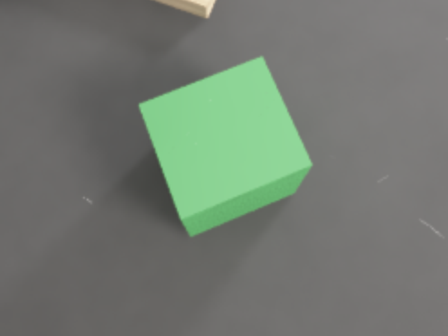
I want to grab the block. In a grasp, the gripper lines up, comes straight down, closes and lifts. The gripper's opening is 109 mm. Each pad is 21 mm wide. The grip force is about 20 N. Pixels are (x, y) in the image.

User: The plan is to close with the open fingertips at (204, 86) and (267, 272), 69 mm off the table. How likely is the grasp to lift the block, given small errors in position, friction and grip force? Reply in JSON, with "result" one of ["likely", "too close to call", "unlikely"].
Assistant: {"result": "likely"}
